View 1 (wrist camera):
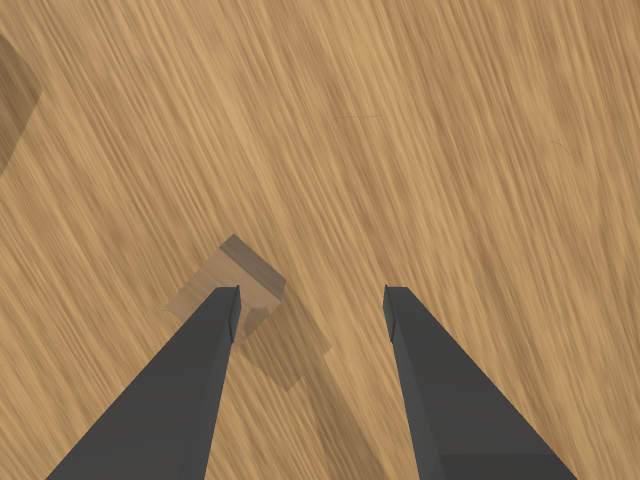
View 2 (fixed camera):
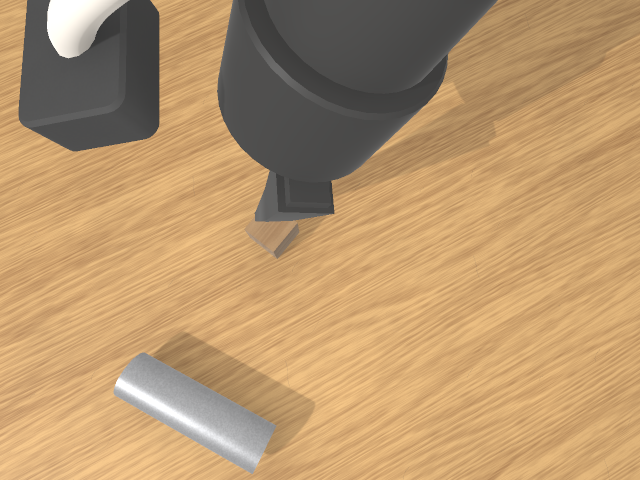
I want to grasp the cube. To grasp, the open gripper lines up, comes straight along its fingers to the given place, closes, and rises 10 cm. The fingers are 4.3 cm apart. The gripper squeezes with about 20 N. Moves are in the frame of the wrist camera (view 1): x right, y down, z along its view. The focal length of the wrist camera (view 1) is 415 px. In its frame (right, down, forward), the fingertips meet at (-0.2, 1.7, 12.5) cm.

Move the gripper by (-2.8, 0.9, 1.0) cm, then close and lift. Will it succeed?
No
